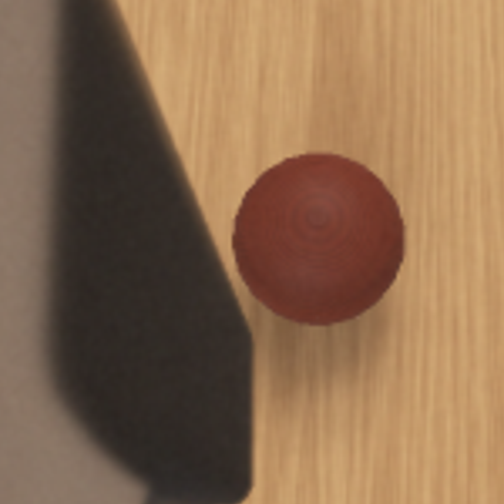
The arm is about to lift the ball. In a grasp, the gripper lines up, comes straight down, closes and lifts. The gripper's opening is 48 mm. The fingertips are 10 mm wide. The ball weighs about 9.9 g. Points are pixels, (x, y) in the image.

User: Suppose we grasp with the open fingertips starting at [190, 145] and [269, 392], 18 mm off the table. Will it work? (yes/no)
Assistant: no
